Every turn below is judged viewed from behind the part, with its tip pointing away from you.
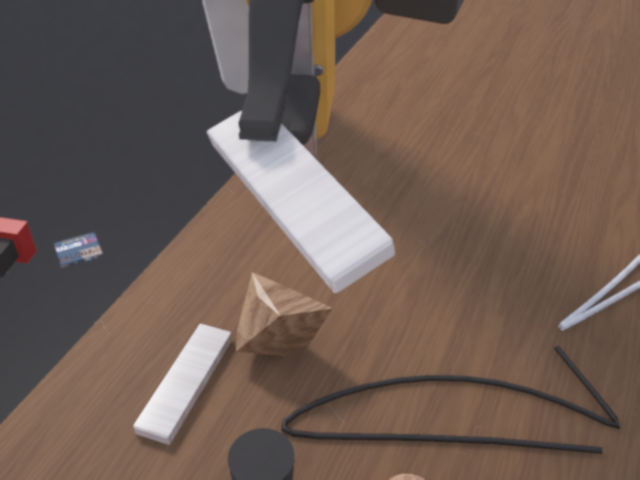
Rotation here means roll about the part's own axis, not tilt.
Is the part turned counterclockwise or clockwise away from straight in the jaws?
clockwise
